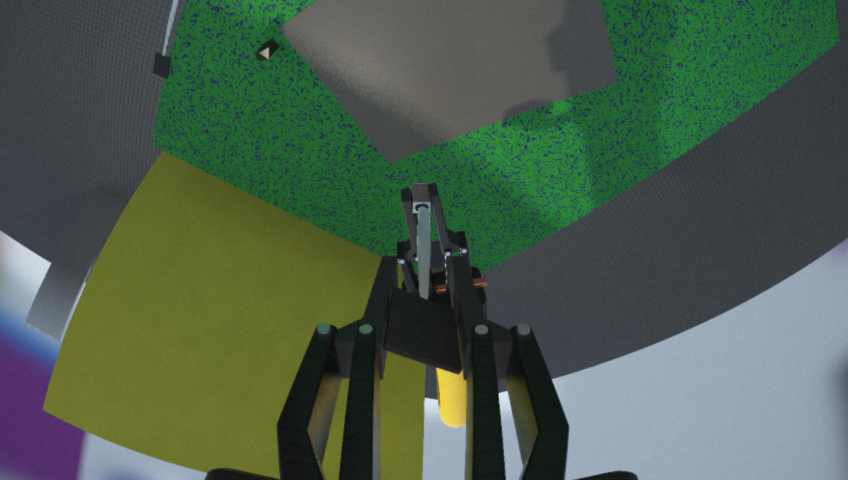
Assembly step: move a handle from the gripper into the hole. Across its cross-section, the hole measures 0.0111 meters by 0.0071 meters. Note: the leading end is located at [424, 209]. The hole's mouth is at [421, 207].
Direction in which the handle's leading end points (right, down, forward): [0.02, -0.40, 0.91]
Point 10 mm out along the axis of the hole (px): [422, 213]
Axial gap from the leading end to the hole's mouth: 0.005 m
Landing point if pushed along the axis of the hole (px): [423, 206]
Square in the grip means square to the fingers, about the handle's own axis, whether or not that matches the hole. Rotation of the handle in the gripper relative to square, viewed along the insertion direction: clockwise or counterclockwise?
Clockwise
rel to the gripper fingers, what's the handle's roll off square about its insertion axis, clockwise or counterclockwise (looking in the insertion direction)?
clockwise
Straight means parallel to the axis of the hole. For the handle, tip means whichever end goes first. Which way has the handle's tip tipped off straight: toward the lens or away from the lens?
Away from the lens, by 9°.
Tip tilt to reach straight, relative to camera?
9° toward the camera.
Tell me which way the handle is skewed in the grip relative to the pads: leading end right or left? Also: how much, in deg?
0°
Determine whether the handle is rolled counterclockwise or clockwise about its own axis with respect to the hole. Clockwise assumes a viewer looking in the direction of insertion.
Clockwise
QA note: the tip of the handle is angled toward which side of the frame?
Right
